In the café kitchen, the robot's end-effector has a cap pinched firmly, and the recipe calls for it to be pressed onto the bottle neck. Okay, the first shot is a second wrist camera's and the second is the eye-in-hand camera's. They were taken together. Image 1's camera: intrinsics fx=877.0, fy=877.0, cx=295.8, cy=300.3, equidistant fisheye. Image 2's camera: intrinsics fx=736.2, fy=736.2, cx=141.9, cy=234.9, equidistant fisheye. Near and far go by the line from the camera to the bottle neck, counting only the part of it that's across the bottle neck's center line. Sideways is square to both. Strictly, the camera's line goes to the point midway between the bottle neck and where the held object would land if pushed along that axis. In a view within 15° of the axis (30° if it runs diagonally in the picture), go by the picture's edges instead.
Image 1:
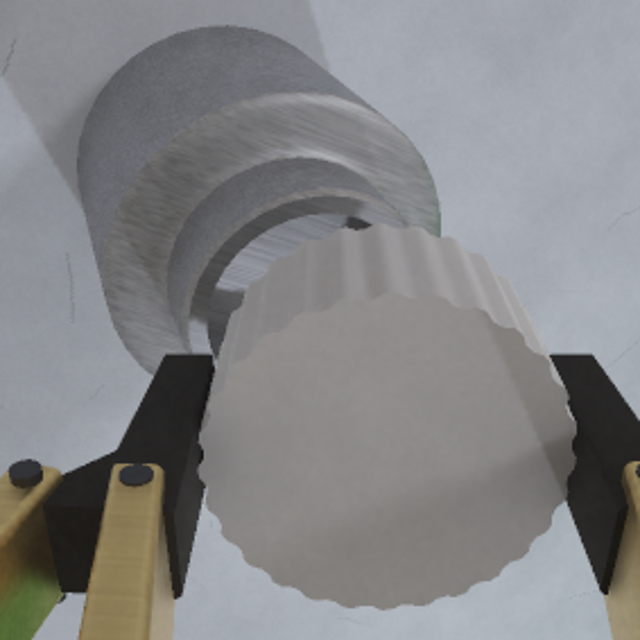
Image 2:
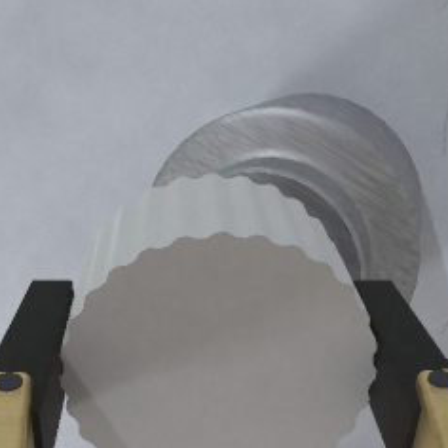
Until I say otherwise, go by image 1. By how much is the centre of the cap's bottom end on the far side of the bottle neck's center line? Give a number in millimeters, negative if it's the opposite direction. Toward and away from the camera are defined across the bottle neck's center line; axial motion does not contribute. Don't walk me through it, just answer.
3

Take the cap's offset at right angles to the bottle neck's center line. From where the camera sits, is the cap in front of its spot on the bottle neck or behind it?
behind

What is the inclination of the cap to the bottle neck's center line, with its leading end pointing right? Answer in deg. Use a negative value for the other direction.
13

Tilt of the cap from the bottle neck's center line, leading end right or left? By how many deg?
Right, 13°

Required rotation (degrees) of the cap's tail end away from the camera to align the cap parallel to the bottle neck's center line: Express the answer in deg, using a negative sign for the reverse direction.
17

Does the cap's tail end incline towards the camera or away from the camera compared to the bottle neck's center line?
Towards
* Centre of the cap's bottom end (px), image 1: (379, 376)
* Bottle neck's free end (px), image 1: (312, 311)
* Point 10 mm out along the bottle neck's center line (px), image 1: (329, 338)
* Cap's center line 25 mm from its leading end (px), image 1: (387, 453)
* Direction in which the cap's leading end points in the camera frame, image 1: [0.03, -0.39, 0.92]
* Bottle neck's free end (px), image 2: (258, 274)
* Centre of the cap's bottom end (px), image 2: (211, 301)
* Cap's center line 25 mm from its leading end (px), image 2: (218, 366)
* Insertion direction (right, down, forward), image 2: [0.37, -0.24, 0.90]
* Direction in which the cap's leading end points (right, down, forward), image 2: [0.03, -0.39, 0.92]
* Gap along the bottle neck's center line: 24 mm
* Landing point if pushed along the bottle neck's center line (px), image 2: (239, 270)
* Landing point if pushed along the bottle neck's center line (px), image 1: (334, 310)
